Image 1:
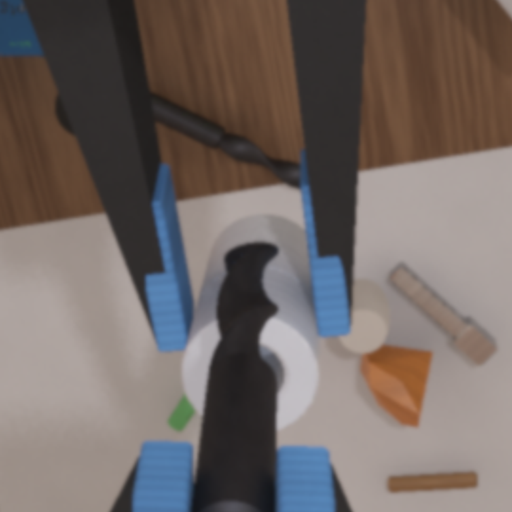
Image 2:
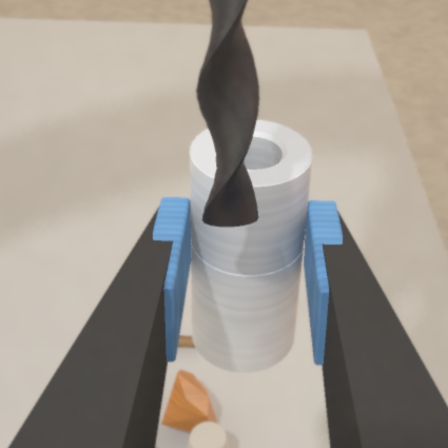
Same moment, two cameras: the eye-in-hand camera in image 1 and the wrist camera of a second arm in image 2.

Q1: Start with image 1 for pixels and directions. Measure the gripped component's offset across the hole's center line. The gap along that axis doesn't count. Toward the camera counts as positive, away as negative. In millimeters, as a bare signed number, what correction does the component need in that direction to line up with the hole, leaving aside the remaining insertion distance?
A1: -23.7
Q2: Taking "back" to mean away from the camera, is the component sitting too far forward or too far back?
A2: too far forward
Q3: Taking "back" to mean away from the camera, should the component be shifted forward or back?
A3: back
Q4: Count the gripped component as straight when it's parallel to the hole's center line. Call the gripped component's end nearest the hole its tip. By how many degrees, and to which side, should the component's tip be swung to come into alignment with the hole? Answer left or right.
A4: 2 degrees, right
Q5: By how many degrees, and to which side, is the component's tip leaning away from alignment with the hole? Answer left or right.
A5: 2 degrees, left
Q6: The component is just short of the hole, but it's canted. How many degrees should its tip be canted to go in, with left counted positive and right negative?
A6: -2°
